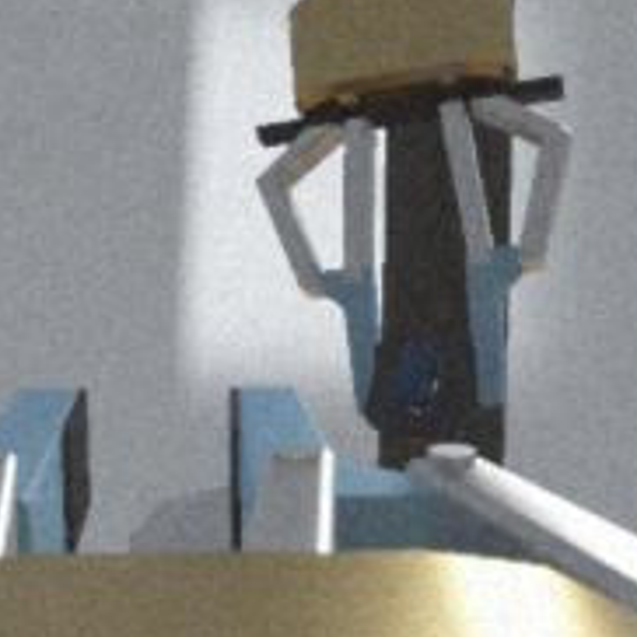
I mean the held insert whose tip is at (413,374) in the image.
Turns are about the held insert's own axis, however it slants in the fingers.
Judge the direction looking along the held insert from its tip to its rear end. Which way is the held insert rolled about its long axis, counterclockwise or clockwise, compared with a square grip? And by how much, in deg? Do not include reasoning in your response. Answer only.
17° clockwise

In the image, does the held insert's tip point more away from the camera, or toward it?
Toward

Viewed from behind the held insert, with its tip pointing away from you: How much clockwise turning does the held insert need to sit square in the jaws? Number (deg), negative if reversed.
17
